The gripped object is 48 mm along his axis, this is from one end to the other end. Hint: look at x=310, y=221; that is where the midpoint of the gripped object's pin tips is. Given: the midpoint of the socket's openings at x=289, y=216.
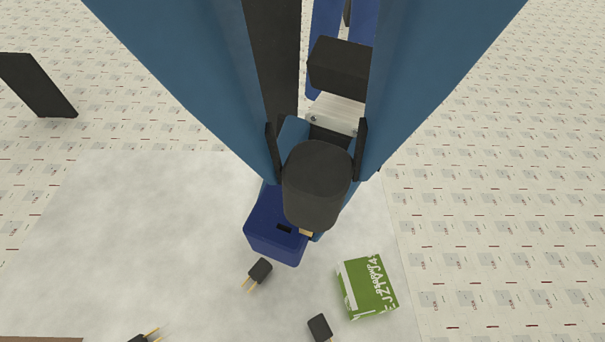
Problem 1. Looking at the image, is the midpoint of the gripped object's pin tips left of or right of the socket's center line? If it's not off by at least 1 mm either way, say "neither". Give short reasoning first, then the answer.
Tip at x=310, y=221, socket at x=289, y=216
Gap along the axis ≈ 3.6 mm
Pushed straight in, it lands at x=309, y=224
Its miss has a component of 20.8 px right
Scale that way ≈ 2.02 px/mm
Offset = 20.8 / 2.02 = 10.3 mm
Final answer: Right
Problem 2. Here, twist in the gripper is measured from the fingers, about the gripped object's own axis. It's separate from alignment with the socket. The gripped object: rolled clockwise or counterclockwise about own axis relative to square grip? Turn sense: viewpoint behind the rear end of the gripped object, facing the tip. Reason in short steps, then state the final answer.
Across its tip, its midline runs from x=304, y=219 to x=316, y=223
Square in the fingers, that would run from x=303, y=221 to x=316, y=221
So it's rolled about 21° clockwise
Final answer: Clockwise
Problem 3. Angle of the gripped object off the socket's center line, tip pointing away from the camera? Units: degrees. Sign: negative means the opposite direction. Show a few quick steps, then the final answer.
If it were straight, the gripped object would be seen about 21° from end-on
It's seen about 22° from end-on
Its rear end leans 22 - 21 = 1° away from the camera, so its tip points towards the camera
Final answer: -1
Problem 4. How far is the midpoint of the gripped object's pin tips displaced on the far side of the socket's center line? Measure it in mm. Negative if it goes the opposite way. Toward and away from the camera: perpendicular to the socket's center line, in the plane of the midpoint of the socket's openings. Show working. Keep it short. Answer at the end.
Tip at x=310, y=221, socket at x=289, y=216
Gap along the axis ≈ 3.6 mm
Pushed straight in, it lands at x=309, y=224
Its miss has a component of 6.5 px towards the camera
Scale that way ≈ 1.92 px/mm
Offset = 6.5 / 1.92 = 3.4 mm
Final answer: -3.4
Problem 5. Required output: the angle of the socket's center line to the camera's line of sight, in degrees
21°
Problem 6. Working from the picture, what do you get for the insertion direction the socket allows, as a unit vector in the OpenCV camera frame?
[-0.04, 0.51, 0.86]
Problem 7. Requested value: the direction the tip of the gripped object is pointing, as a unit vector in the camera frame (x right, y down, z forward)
[-0.04, 0.53, 0.85]
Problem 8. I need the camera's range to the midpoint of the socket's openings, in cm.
13.4 cm
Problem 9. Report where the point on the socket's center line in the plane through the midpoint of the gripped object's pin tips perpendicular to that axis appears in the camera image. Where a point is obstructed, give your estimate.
x=289, y=214
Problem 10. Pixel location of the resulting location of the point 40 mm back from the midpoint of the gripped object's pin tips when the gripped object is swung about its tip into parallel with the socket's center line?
x=316, y=181
